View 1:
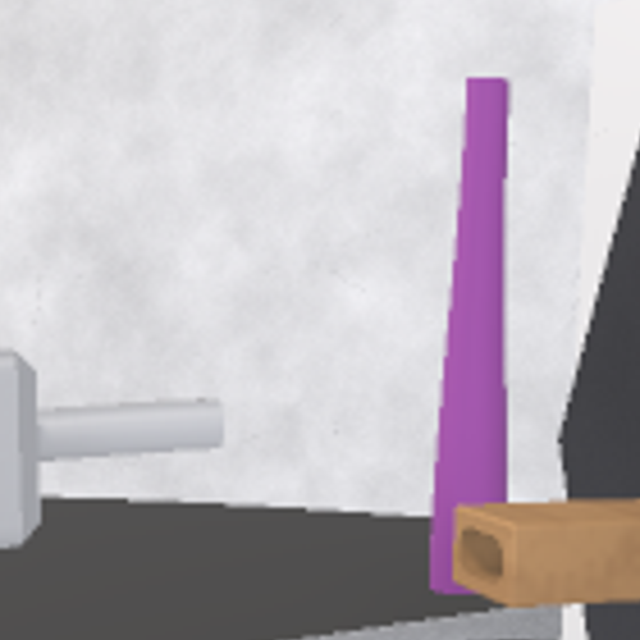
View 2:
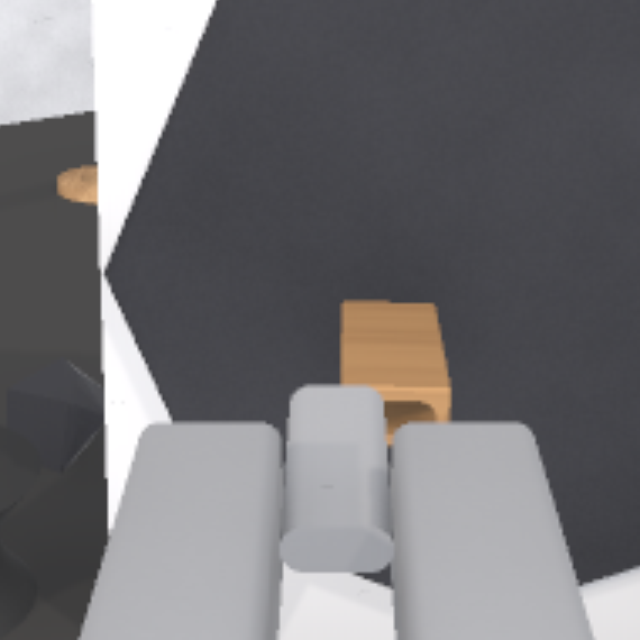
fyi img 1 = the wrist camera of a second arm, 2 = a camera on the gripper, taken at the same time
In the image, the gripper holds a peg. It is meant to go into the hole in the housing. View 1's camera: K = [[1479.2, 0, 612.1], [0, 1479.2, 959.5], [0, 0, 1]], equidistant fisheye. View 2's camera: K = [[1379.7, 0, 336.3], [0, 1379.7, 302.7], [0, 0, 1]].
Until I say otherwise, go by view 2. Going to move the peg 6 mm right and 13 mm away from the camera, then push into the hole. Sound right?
Yes. It's already straight, so go ahead.
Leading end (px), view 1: (210, 423)
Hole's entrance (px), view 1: (480, 555)
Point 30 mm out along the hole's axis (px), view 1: (162, 580)
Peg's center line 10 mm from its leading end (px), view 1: (100, 430)
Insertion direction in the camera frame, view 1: [0.86, -0.17, 0.48]
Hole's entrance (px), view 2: (396, 417)
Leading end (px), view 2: (336, 405)
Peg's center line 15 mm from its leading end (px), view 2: (336, 476)
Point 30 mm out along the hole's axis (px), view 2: (408, 550)
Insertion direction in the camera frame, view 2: [0.00, -0.36, 0.93]
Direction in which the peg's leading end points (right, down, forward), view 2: [0.00, -0.36, 0.93]
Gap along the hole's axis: 24 mm
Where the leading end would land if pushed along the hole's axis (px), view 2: (336, 318)
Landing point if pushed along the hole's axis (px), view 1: (451, 414)
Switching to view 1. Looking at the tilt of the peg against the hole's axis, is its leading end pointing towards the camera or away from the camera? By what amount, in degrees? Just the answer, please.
0 degrees
